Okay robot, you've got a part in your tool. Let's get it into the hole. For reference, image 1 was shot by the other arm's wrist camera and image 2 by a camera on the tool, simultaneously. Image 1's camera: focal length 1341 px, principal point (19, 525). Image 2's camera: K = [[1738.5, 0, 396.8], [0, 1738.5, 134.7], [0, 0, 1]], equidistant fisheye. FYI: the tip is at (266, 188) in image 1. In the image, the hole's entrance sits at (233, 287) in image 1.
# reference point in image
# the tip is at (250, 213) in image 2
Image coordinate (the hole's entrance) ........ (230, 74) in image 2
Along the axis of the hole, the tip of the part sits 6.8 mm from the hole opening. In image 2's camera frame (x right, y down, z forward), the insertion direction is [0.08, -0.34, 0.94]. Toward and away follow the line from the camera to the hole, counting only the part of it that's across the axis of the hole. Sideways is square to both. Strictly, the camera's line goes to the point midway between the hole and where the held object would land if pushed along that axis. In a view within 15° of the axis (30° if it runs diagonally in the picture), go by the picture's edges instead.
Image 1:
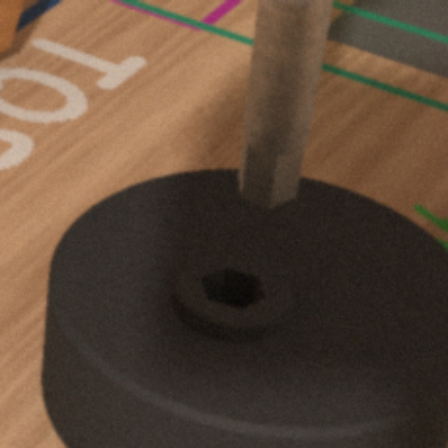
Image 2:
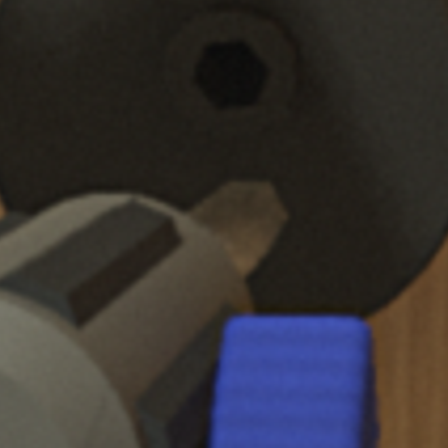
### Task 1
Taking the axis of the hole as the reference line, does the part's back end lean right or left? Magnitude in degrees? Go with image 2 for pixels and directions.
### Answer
left, 7°
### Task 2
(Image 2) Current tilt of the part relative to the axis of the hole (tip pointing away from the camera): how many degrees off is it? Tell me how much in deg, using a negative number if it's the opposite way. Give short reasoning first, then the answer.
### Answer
Tip at (250, 213)
50 mm back along its center line: (142, 311)
If it were straight, that would be at (164, 428)
The difference has a component of 89.6 px towards the camera
At about 9.94 px/mm, that's 89.6 / 9.94 = 9.0 mm
Its back end leans asin(9.0 / 50) = 10° that way, so its tip points away from the camera
=> +10
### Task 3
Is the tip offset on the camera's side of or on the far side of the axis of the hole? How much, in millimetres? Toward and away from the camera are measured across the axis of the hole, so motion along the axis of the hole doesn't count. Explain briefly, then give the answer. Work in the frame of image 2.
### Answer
Image 2: tip at (250, 213), hole at (230, 74)
Image 1: tip at (266, 188), hole at (233, 287)
Let g be the gap along the axis, d the offset away from image 2's camera, and s the offset to the right in image 2
s ≈ 8.8 mm
In image 2 it looks 12.7 mm out along the axis: 0.35 g + 0.94 d - 0.06 s = 12.7
In image 1 it looks 14.0 mm out along the axis: 0.81 g + 0.42 d + 0.41 s = 14.0
Solving: g = 6.9 mm, d = 11.5 mm
=> far side, 11.5 mm
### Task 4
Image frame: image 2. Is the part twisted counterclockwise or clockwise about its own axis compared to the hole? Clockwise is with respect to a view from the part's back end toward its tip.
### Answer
clockwise
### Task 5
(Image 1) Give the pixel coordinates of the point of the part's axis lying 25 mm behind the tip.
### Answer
(290, 36)
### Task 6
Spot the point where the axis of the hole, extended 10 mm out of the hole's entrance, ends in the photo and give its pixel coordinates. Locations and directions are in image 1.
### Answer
(245, 224)
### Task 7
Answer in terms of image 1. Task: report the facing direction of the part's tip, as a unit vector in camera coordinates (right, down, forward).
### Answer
[0.04, 0.53, 0.85]
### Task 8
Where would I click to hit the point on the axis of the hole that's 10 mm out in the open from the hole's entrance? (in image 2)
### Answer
(215, 102)
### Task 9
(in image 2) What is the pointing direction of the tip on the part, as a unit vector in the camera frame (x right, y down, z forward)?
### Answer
[0.10, -0.13, 0.99]
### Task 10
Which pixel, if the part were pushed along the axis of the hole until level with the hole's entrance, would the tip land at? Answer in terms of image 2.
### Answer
(259, 191)
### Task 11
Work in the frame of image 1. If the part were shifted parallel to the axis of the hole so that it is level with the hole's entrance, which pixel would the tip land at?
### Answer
(258, 230)
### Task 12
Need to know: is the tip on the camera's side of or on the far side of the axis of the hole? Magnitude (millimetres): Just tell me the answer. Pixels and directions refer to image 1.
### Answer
far side, 14.4 mm
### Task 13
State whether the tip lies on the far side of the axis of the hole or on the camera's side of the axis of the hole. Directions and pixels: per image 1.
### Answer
far side
